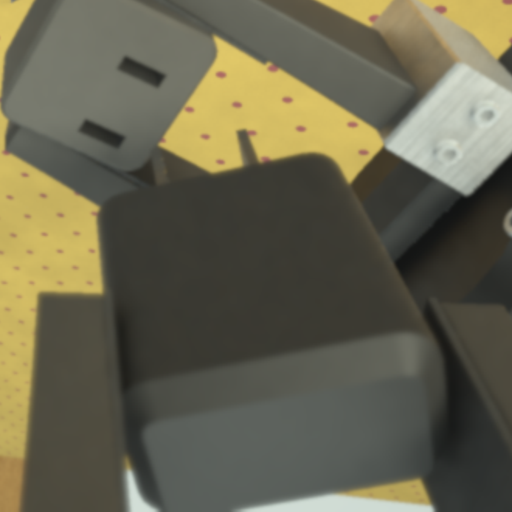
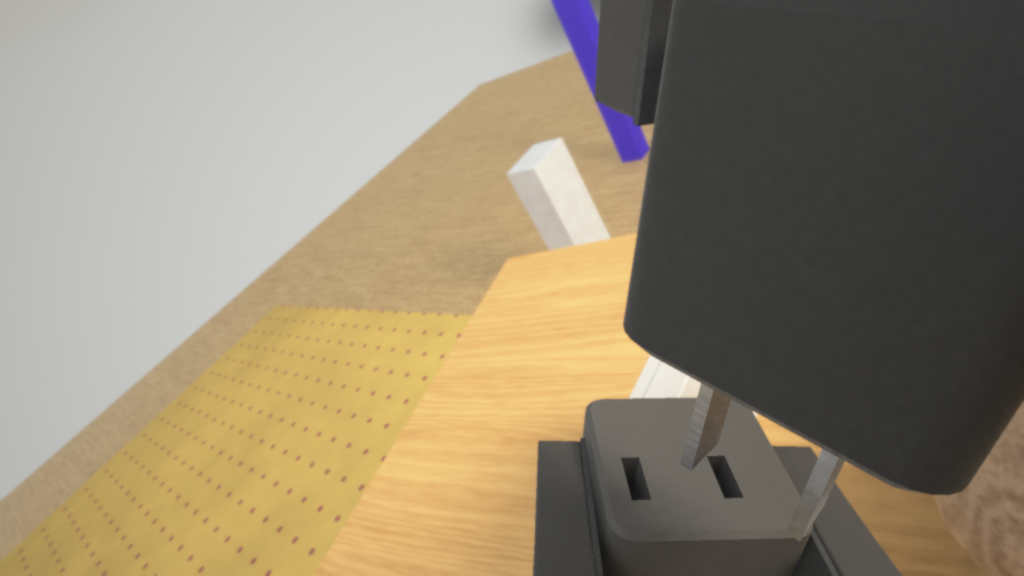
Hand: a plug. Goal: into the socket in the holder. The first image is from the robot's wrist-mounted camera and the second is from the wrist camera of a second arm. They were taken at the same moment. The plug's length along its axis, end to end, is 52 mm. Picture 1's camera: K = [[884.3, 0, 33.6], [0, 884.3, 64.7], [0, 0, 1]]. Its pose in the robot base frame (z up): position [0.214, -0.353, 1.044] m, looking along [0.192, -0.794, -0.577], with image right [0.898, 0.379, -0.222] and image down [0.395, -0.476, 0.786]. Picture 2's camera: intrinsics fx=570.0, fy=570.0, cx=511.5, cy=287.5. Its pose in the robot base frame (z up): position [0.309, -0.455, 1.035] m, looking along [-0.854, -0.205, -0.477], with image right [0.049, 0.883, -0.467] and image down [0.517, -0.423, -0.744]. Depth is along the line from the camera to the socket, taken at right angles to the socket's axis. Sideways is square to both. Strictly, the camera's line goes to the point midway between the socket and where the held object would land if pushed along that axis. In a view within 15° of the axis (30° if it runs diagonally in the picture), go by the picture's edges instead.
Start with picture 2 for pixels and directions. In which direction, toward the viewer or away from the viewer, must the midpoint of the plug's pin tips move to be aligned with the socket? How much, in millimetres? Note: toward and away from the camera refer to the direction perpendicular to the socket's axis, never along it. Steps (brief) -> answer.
Picture 2: tip at (748, 486), socket at (680, 477)
Picture 1: tip at (201, 155), socket at (121, 103)
Let g be the gap along the axis, d the offset away from picture 2's camera, and s the offset to the right in picture 2
s ≈ 8.0 mm
In picture 2 it looks 1.4 mm out along the axis: 0.68 g + 0.73 d - 0.05 s = 1.4
In picture 1 it looks 9.2 mm out along the axis: 0.51 g - 0.79 d - 0.35 s = 9.2
Solving: g = 11.2 mm, d = -8.0 mm
Answer: Away, 8.0 mm
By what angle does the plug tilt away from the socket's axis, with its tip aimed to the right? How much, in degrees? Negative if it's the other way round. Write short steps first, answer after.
Tip at (748, 486)
30 mm back along its center line: (830, 255)
If it were straight, that would be at (825, 255)
The difference has a component of 5.4 px to the right
At about 12.84 px/mm, that's 5.4 / 12.84 = 0.4 mm
Its rear end leans asin(0.4 / 30) = 1° that way, so its tip points to the left
Answer: -1
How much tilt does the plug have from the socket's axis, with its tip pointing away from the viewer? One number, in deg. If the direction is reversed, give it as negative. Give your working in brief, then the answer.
Tip at (748, 486)
30 mm back along its center line: (830, 255)
If it were straight, that would be at (825, 255)
The difference has a component of 1.2 px away from the viewer
At about 4.71 px/mm, that's 1.2 / 4.71 = 0.3 mm
Its rear end leans asin(0.3 / 30) = 1° that way, so its tip points toward the viewer
Answer: -1
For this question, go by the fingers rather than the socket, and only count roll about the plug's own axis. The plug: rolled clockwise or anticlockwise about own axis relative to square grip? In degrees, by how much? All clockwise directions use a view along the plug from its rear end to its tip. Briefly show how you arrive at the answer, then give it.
Across its tip, its midline runs from (693, 451) to (811, 525)
Square in the fingers, that would run from (704, 444) to (800, 535)
So it's rolled about 17° anticlockwise
Answer: Anticlockwise, 17°
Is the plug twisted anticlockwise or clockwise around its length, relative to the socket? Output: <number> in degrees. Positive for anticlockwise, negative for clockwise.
-48
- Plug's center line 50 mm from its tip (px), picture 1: (284, 434)
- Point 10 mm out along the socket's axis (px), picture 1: (126, 137)
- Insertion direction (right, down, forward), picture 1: [0.01, -0.46, 0.89]
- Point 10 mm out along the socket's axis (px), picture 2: (692, 425)
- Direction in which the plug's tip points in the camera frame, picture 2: [-0.03, 0.86, 0.52]
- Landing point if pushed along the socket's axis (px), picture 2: (728, 546)
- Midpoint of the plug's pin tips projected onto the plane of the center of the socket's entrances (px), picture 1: (190, 116)
